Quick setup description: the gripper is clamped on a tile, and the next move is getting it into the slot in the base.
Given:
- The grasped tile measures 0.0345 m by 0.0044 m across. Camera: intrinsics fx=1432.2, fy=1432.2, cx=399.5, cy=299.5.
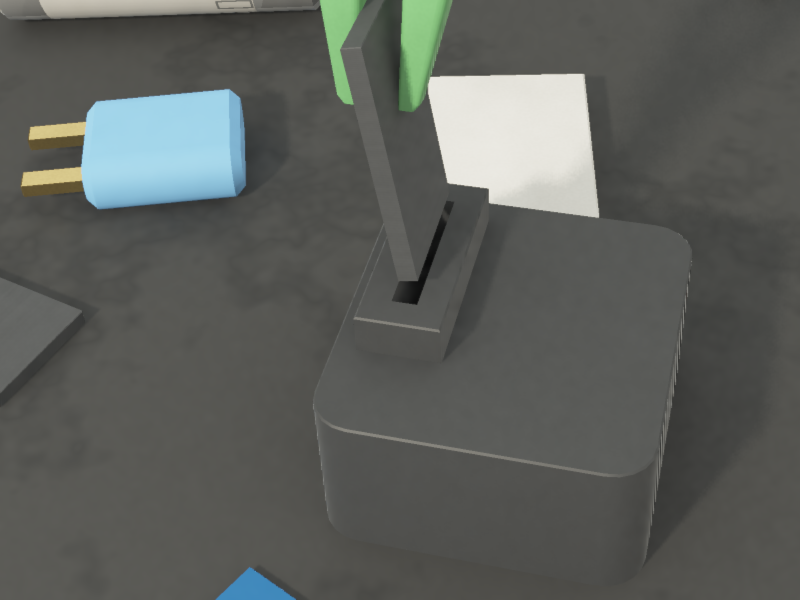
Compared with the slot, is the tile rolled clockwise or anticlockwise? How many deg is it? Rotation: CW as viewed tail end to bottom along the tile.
Anticlockwise, 2 degrees
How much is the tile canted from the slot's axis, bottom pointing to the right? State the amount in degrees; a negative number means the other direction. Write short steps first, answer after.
Bottom at (425, 235)
50 mm back along its center line: (379, 41)
If it were straight, that would be at (416, 51)
The difference has a component of 36.8 px to the left
At about 4.85 px/mm, that's 36.8 / 4.85 = 7.6 mm
Its tail end leans asin(7.6 / 50) = 9° that way, so its bottom points to the right
So: 9
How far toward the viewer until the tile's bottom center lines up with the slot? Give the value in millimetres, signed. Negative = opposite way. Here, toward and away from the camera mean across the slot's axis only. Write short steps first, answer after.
Bottom at (425, 235), slot at (424, 249)
Gap along the axis ≈ 3.0 mm
Pushed straight in, it lands at (425, 245)
Its miss has a component of 4.3 px away from the viewer
Scale that way ≈ 2.91 px/mm
Offset = 4.3 / 2.91 = 1.5 mm
So: 1.5
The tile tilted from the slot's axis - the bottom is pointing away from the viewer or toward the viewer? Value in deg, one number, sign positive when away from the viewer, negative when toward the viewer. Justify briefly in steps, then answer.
Bottom at (425, 235)
50 mm back along its center line: (379, 41)
If it were straight, that would be at (416, 51)
The difference has a component of 16.3 px away from the viewer
At about 2.75 px/mm, that's 16.3 / 2.75 = 5.9 mm
Its tail end leans asin(5.9 / 50) = 7° that way, so its bottom points toward the viewer
So: -7
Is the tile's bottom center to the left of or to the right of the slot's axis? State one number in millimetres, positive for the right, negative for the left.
0.4
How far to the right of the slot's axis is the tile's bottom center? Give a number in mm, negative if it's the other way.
0.4
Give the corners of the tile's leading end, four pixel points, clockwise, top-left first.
(431, 192), (449, 192), (417, 281), (398, 281)
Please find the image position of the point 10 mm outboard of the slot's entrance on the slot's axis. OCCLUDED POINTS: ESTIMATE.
(422, 216)
